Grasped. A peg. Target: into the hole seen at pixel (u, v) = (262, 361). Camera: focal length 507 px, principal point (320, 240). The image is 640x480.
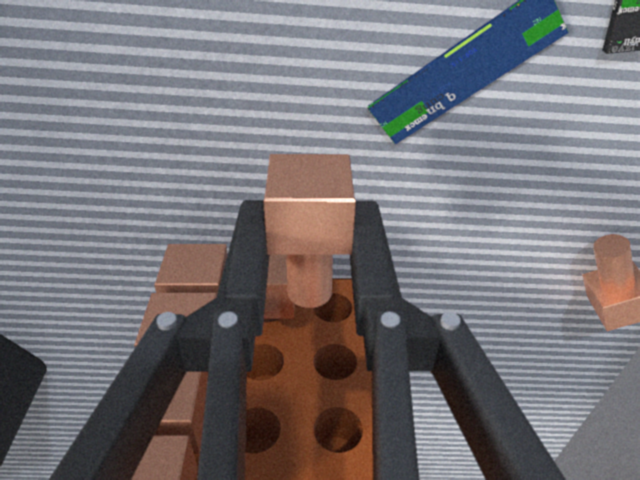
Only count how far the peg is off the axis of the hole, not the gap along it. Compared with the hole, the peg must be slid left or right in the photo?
Left

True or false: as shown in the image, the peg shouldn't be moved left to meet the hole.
False
